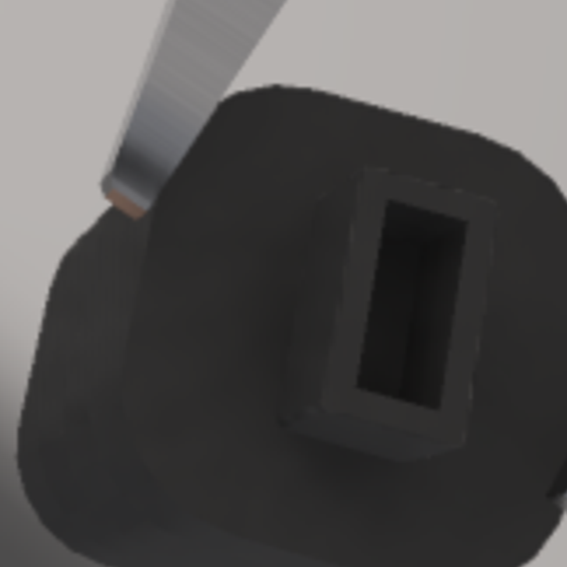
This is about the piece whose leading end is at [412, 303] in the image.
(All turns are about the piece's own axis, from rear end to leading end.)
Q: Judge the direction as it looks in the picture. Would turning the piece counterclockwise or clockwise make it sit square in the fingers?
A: Clockwise

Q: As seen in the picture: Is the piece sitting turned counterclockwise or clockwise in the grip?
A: Counterclockwise

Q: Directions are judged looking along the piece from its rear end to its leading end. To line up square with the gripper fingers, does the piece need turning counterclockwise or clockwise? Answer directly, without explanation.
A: Counterclockwise
